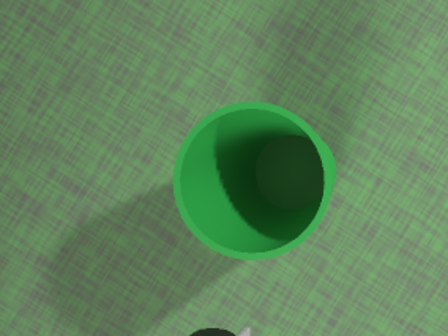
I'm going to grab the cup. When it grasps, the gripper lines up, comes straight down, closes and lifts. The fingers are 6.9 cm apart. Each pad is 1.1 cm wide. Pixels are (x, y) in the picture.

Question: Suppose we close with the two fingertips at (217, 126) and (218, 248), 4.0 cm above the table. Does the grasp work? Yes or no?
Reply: No
